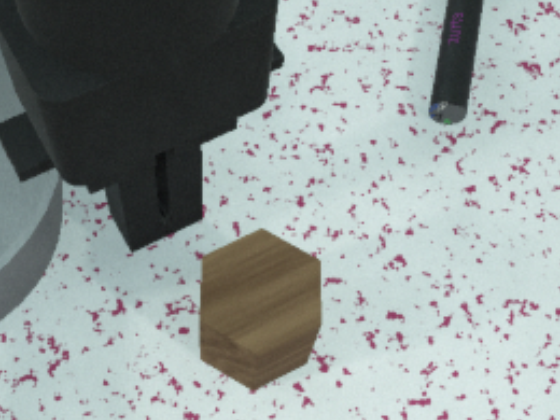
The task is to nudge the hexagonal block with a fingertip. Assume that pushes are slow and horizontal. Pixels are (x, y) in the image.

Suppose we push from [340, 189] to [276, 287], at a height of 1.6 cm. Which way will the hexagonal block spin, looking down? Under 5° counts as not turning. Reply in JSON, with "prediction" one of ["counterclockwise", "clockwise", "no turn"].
{"prediction": "no turn"}

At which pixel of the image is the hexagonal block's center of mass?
[257, 312]
